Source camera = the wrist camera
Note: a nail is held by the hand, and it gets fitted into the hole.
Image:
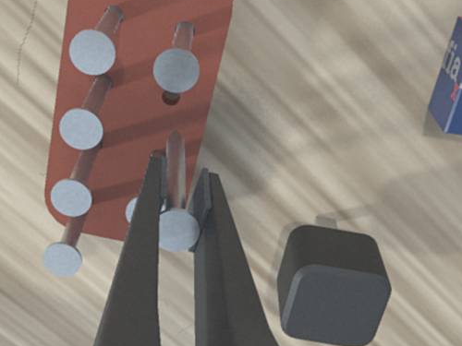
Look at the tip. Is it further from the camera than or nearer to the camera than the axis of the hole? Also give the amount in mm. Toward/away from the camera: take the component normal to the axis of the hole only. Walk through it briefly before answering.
Tip at (175, 130), hole at (170, 97)
Gap along the axis ≈ 9.1 mm
Pushed straight in, it lands at (178, 117)
Its miss has a component of 18.4 px further from the camera
Scale that way ≈ 3.41 px/mm
Offset = 18.4 / 3.41 = 5.4 mm
So: 5.4 mm further

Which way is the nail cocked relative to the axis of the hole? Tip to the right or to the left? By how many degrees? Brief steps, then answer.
Tip at (175, 130)
30 mm back along its center line: (175, 186)
If it were straight, that would be at (166, 183)
The difference has a component of 9.5 px to the right
At about 4.41 px/mm, that's 9.5 / 4.41 = 2.2 mm
Its back end leans asin(2.2 / 30) = 4° that way, so its tip points to the left
So: 4 degrees left

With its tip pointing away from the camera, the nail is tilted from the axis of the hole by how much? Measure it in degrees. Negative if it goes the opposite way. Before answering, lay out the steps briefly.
If it were straight, the nail would be seen about 24° from end-on
It's seen about 25° from end-on
Its back end leans 25 - 24 = 1° further from the camera, so its tip points nearer to the camera
So: -1
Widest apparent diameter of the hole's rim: 19 px
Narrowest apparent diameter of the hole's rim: 17 px
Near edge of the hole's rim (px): (172, 88)
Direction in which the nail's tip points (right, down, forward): [0.00, -0.50, 0.86]
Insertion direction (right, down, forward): [0.07, -0.48, 0.88]
